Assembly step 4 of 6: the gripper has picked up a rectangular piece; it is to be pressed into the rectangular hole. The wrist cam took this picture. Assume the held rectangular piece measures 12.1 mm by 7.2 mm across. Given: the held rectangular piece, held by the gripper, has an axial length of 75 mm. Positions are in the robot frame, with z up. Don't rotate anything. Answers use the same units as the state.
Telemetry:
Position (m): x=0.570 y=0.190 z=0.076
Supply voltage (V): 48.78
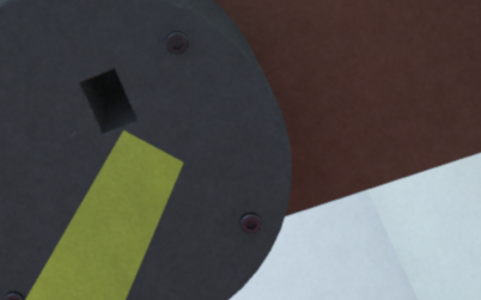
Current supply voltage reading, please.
48.78 V

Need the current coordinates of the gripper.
x=0.570 y=0.190 z=0.076
